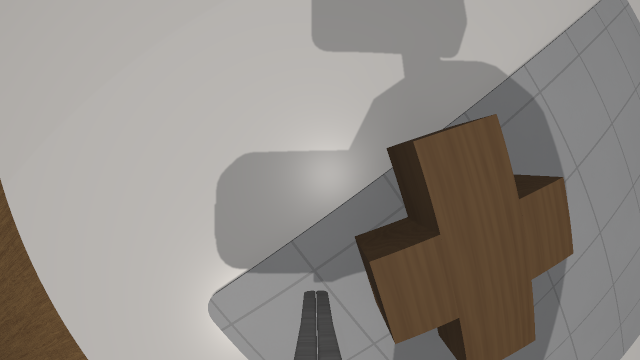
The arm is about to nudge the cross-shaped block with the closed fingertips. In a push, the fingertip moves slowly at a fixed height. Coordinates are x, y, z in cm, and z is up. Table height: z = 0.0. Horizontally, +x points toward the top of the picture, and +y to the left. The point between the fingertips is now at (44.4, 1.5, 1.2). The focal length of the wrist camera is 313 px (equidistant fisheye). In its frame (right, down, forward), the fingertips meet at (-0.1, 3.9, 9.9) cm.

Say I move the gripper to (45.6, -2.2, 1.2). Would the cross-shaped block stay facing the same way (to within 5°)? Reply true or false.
true

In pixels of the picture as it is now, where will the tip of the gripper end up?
(425, 260)

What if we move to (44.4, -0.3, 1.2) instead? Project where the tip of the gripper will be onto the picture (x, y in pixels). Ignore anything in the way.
(371, 296)

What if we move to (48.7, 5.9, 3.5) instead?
(148, 168)

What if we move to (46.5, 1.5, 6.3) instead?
(318, 310)

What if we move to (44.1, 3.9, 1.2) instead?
(246, 304)
